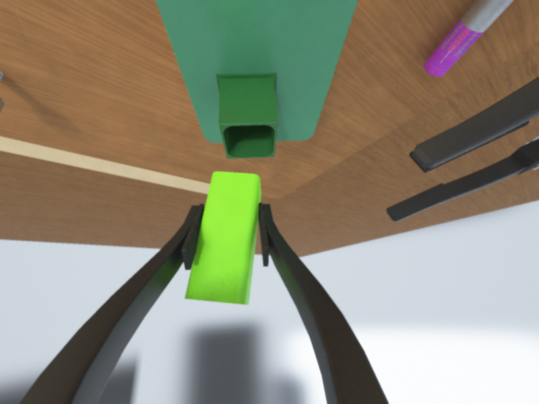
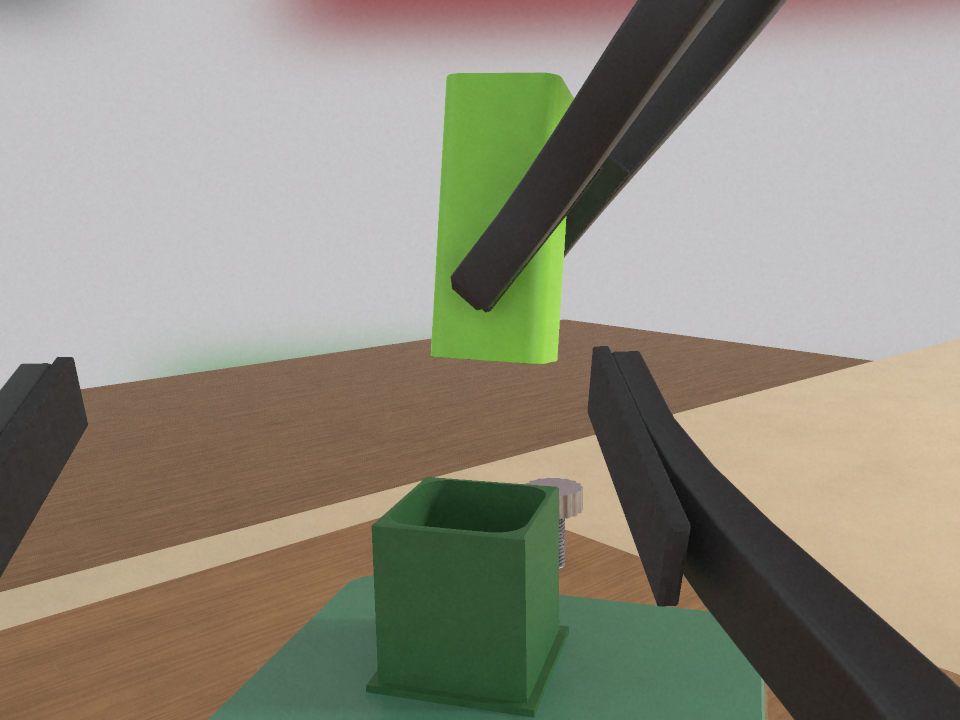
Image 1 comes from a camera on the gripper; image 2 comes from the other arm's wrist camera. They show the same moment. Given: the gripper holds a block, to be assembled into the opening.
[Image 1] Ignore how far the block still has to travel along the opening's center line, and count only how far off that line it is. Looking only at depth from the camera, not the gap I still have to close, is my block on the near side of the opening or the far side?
It's on the near side.
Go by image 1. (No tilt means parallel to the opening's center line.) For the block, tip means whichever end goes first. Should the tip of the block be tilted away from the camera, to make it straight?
No
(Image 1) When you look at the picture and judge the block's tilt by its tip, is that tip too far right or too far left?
The tip is too far right.
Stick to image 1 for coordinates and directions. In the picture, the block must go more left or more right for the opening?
More right
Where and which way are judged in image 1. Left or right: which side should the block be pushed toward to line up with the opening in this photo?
right
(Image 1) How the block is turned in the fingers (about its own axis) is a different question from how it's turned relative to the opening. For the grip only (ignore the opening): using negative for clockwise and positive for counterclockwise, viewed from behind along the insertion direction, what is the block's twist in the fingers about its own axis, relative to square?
5°
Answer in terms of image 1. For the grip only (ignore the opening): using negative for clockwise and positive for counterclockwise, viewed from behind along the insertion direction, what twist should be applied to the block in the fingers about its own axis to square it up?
-5°
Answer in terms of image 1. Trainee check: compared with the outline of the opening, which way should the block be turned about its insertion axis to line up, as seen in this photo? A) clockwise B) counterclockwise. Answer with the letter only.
A
